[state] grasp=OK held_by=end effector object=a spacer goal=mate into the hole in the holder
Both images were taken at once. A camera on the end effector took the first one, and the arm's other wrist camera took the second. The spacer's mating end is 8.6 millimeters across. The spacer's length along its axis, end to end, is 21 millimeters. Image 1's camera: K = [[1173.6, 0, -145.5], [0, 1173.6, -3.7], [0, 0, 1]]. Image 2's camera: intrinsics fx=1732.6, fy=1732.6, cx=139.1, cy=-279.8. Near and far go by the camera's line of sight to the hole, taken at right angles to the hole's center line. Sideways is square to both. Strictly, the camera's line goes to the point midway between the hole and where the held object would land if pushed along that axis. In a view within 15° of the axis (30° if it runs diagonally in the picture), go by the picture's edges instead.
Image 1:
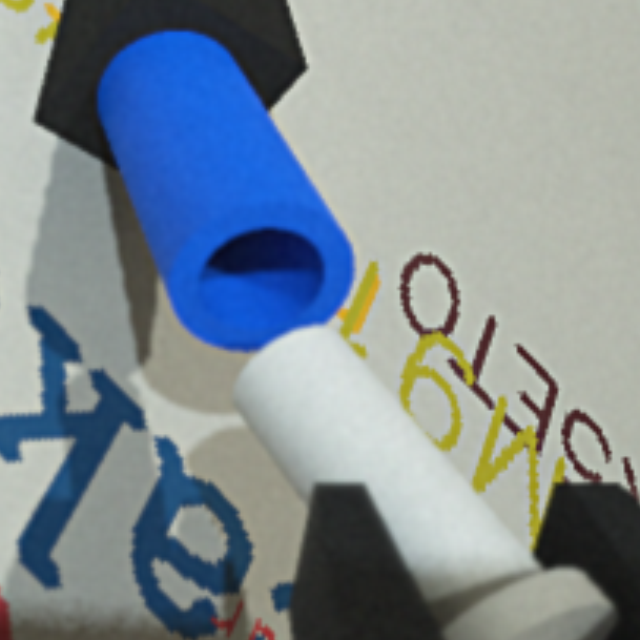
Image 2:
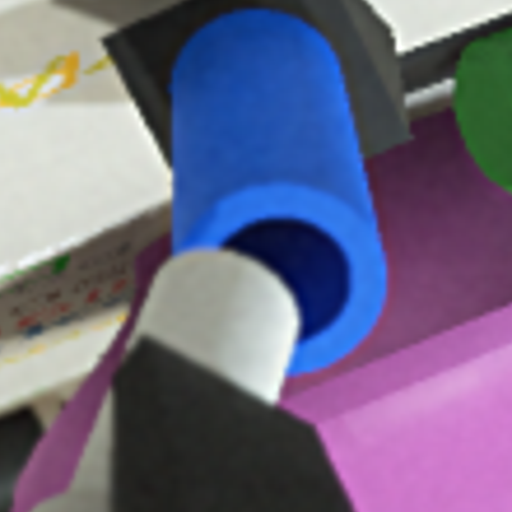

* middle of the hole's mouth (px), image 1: (261, 279)
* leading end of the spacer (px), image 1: (288, 373)
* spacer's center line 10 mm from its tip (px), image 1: (388, 500)
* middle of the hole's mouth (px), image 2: (280, 281)
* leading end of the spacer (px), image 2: (224, 308)
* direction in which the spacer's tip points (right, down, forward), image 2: [0.29, -0.41, 0.87]
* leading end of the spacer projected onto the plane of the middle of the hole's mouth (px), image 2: (221, 261)
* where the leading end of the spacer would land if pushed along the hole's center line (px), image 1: (264, 322)

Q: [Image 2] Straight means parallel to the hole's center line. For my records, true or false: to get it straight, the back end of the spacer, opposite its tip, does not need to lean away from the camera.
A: True

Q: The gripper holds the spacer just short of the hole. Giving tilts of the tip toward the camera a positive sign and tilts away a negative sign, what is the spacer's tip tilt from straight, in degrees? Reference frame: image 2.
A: +9.8°

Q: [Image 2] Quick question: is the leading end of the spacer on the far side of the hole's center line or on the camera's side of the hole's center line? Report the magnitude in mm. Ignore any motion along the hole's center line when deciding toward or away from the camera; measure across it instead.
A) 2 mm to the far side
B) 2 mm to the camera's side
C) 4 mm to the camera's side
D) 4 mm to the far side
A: B

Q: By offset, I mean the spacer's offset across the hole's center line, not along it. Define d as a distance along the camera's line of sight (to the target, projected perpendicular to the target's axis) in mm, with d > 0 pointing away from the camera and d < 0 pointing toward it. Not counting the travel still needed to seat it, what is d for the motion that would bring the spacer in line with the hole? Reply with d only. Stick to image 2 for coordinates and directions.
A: 2

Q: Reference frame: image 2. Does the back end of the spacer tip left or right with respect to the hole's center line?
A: left

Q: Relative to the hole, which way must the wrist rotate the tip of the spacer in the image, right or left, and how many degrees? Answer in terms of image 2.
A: Left, 17.2 degrees
